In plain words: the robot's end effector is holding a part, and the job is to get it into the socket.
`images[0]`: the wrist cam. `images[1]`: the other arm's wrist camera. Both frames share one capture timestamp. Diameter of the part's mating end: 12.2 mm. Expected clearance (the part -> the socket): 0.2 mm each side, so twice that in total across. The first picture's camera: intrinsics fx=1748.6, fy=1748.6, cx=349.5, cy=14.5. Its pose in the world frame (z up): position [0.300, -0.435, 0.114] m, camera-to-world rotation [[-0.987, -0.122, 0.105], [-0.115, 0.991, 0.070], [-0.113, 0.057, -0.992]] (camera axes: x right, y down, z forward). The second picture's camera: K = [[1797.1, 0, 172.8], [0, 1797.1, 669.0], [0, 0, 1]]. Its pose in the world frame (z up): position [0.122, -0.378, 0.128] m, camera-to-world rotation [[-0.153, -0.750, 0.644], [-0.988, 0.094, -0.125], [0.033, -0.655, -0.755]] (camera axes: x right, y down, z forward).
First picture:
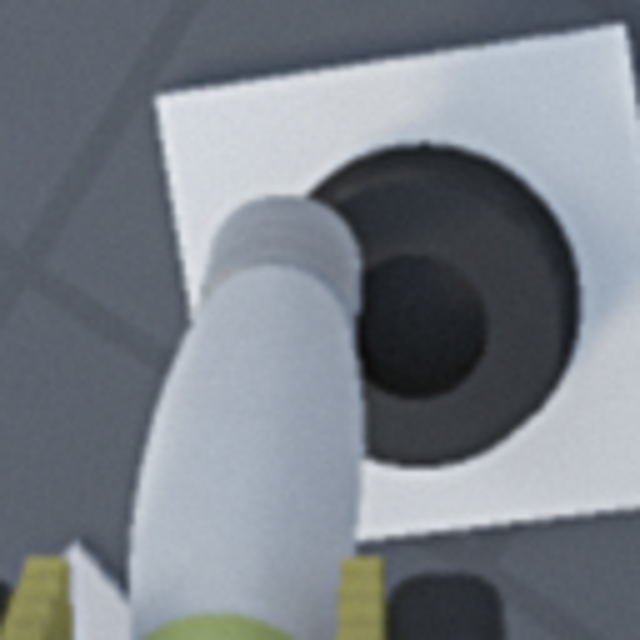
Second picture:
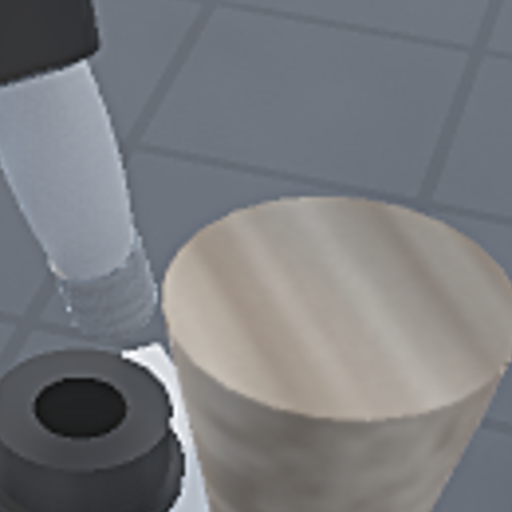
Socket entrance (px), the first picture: [414, 327]
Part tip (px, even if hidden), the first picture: [284, 258]
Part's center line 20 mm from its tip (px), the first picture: [265, 391]
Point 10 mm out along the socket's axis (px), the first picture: [404, 356]
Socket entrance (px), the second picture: [80, 407]
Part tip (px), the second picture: [114, 307]
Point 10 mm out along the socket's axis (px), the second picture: [80, 349]
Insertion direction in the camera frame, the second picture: [-0.03, 0.65, 0.75]
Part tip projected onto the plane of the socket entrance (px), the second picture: [114, 353]
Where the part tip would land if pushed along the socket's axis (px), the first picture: [298, 240]
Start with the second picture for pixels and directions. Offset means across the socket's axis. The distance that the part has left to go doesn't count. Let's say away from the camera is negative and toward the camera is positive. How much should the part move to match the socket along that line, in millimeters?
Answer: +11.5 mm
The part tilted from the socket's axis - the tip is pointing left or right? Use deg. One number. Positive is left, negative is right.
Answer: -15
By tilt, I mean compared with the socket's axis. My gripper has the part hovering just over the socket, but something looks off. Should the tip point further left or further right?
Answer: Further left.
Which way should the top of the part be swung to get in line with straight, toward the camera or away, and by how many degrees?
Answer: Away from the camera, 9°
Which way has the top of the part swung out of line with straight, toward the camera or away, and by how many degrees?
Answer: Toward the camera, 9°
